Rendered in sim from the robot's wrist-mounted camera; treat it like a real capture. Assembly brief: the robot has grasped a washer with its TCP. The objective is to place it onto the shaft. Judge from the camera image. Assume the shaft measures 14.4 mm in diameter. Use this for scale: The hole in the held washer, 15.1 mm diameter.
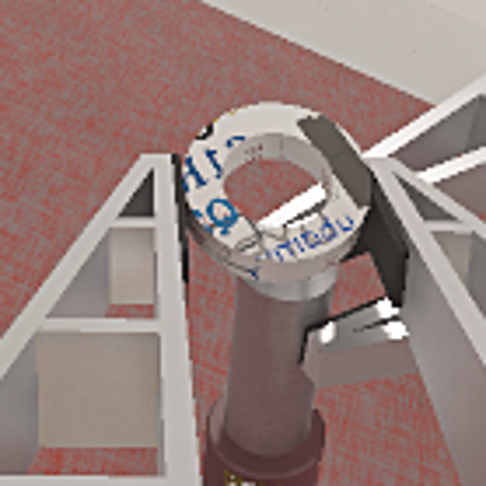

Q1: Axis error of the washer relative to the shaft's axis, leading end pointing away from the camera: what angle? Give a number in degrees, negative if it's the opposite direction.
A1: 14

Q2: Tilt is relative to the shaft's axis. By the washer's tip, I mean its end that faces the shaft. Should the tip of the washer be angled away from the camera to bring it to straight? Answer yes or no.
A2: no

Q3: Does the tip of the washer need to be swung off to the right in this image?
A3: Yes.

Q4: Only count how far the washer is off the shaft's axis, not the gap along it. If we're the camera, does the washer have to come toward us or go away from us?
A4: toward us
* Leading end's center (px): [272, 203]
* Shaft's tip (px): [289, 254]
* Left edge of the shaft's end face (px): [252, 249]
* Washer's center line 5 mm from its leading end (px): [276, 183]
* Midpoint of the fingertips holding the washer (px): [266, 180]
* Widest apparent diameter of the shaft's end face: 75 px
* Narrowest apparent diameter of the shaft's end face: 53 px
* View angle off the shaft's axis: 44 deg
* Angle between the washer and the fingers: 55 deg
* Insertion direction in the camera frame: [0.00, 0.71, 0.70]
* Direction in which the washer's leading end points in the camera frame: [-0.01, 0.52, 0.85]
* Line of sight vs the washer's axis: 33 deg
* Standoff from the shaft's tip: 8.4 mm
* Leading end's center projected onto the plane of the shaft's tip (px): [267, 245]
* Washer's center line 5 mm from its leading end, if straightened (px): [275, 176]
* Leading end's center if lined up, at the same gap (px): [294, 212]
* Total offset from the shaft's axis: 3.4 mm
